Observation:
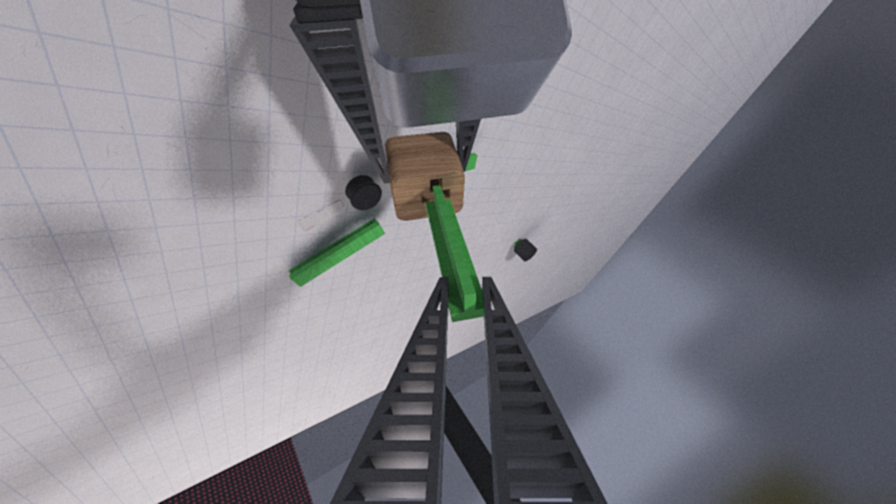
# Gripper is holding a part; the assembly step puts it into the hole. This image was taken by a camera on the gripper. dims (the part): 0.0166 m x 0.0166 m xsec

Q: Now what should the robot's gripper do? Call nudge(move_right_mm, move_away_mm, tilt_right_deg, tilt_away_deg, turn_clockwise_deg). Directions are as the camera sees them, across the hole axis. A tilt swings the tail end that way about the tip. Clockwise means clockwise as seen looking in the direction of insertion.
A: nudge(0.0, 0.0, -1, 16, 0)

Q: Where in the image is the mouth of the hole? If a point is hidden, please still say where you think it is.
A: x=435, y=190

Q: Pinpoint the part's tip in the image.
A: x=437, y=197

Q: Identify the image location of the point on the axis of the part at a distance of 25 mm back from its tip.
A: x=443, y=218

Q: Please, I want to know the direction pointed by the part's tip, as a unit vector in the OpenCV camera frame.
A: [-0.20, -0.63, 0.75]

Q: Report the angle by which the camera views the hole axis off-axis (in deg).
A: 45°

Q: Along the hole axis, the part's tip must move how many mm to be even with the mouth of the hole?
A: 6.4 mm

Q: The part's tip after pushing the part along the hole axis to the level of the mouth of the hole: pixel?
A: x=435, y=190
